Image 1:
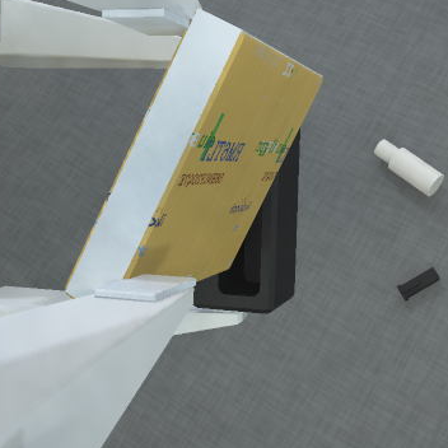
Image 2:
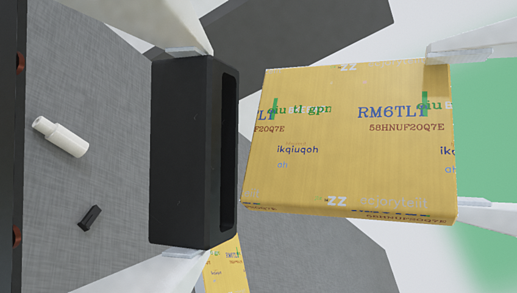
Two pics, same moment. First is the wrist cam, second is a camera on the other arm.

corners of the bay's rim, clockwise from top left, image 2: (222, 70), (236, 77), (234, 227), (219, 233)
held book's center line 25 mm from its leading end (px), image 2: (304, 135)
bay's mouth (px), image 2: (228, 152)
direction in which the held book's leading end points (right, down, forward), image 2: [-0.93, -0.01, 0.37]
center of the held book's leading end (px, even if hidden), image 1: (259, 167)
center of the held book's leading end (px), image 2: (257, 136)
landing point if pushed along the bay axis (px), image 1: (268, 167)
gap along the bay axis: 12 mm
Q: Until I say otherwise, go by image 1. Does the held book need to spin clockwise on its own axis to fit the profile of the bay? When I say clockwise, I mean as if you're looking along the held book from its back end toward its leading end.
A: no
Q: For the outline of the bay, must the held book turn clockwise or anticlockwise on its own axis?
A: anticlockwise
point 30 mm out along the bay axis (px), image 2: (285, 153)
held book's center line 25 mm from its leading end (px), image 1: (236, 167)
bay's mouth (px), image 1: (241, 189)
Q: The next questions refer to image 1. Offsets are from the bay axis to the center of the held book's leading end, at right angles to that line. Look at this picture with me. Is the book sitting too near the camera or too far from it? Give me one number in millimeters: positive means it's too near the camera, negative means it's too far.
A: +11 mm
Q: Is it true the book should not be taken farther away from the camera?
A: No
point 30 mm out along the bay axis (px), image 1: (213, 192)
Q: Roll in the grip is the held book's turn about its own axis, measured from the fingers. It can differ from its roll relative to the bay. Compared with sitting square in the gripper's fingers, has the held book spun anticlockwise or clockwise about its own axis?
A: clockwise
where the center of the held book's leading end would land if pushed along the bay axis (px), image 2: (237, 136)
